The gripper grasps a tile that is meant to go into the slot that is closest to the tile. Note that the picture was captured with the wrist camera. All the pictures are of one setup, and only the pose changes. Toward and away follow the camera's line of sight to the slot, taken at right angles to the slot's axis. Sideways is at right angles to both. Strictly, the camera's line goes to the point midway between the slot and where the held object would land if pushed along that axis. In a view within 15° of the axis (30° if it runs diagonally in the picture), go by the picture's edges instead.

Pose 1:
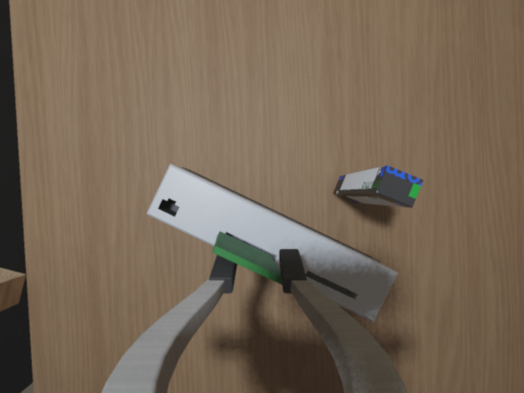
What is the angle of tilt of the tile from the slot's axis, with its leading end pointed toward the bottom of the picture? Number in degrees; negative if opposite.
0.0

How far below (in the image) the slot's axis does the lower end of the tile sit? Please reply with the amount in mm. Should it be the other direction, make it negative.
-1.8
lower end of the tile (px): (244, 245)
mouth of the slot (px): (250, 246)

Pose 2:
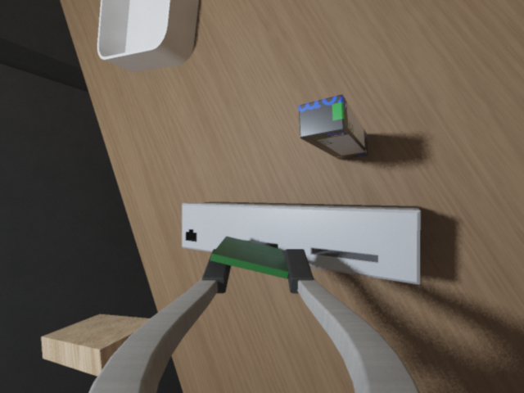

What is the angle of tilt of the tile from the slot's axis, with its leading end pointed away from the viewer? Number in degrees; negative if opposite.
28.2

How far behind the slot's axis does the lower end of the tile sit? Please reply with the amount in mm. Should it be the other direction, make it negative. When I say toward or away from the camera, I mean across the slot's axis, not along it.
-6.0
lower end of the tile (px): (253, 245)
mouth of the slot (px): (253, 244)

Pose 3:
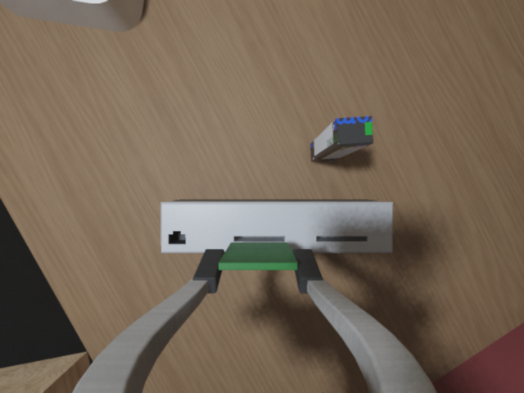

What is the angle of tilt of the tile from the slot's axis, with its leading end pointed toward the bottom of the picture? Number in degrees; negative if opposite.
0.0

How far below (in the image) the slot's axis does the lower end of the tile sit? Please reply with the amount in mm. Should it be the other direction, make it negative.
0.0
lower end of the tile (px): (259, 245)
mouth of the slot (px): (259, 239)

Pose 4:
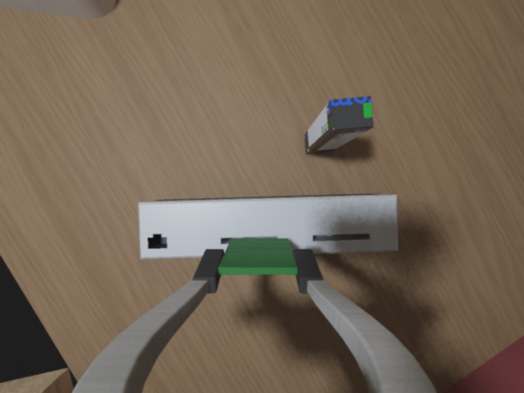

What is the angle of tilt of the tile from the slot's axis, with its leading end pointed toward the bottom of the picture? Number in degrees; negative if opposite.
-6.5

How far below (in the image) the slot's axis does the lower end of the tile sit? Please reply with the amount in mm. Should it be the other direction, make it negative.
-0.1
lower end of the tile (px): (259, 240)
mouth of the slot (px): (249, 240)

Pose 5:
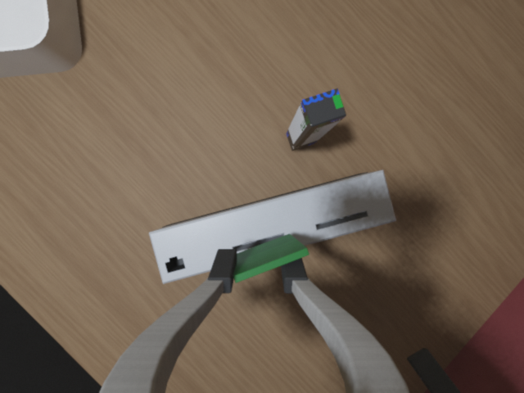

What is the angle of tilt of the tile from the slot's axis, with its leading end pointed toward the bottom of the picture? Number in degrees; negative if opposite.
0.9

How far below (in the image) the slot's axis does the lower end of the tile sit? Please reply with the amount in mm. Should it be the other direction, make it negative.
-0.5
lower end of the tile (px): (263, 245)
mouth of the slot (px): (259, 242)

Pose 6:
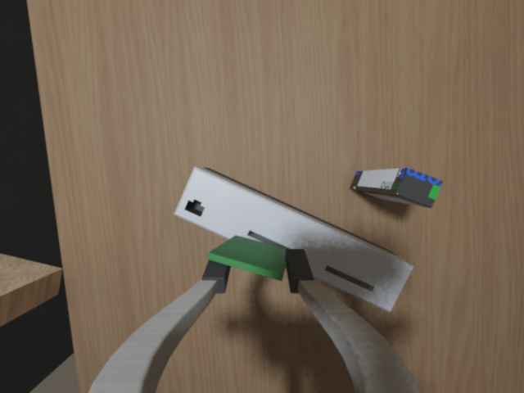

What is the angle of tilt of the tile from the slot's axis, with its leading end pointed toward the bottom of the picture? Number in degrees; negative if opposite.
2.6

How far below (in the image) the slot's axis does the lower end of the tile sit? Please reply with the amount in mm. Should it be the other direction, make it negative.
-3.1
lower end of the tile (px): (261, 244)
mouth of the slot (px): (272, 243)

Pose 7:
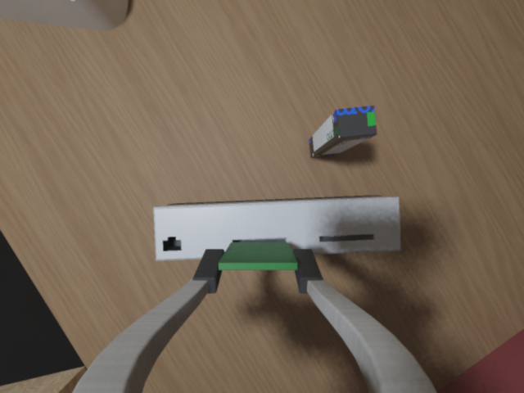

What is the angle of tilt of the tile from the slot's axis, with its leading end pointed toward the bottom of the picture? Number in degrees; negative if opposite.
0.0

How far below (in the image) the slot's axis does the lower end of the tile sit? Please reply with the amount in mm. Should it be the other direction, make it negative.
0.1
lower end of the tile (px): (259, 245)
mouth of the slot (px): (259, 241)

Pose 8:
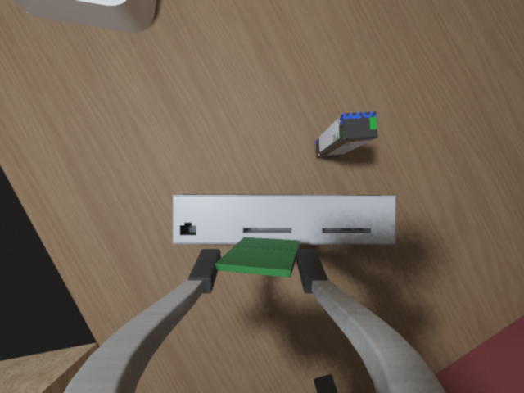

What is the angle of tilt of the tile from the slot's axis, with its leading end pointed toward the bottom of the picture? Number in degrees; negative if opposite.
-6.9

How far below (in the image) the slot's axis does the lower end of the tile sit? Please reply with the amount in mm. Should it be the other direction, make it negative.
2.6
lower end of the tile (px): (271, 241)
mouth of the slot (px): (267, 230)
